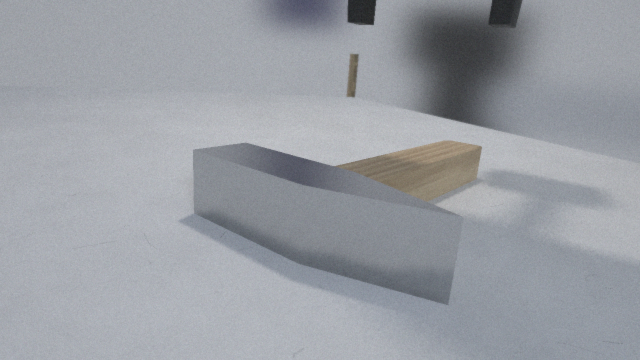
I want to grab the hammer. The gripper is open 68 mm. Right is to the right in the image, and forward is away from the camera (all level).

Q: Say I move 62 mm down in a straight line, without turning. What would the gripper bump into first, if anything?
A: Nothing
